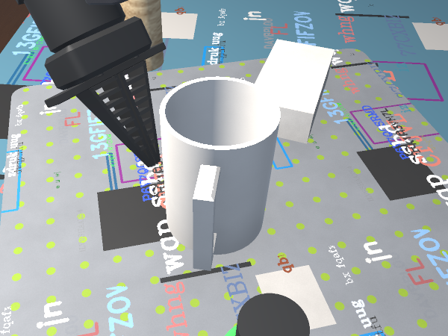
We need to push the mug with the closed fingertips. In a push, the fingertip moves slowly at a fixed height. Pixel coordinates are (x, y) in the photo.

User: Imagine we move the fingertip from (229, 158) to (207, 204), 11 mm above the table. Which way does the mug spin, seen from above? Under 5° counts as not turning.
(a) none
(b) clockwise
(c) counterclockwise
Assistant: c
